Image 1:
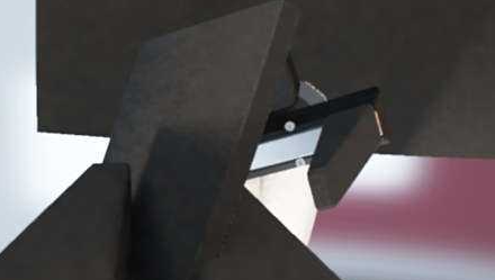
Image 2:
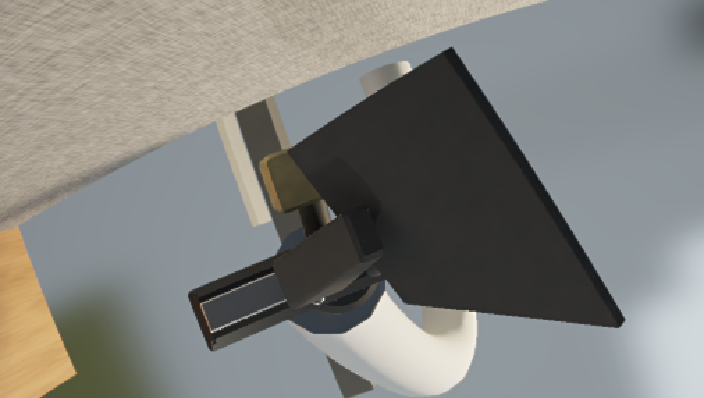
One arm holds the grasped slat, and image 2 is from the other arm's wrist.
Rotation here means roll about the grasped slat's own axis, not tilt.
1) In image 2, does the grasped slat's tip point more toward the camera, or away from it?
toward

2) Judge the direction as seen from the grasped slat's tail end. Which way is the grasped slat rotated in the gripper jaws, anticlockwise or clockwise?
clockwise
